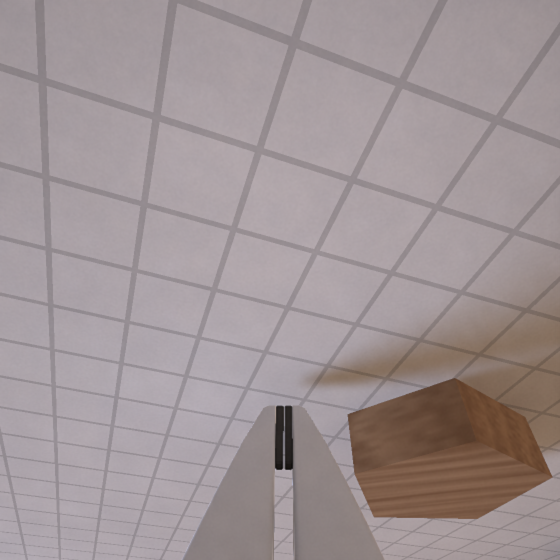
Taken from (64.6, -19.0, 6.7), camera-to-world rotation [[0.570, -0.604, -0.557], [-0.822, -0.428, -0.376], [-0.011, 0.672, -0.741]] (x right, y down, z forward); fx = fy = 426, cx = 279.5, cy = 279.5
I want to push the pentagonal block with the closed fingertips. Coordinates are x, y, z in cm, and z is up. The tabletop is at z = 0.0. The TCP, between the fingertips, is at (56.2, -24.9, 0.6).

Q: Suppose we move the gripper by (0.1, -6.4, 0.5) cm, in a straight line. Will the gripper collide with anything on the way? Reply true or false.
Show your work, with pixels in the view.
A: Path of the gripper's tip: (284, 409) to (453, 486)
Height above the table: 0.6 cm to 1.1 cm
After 1.5 cm, a finger hits the pentagonal block at (364, 471).
Answer: true
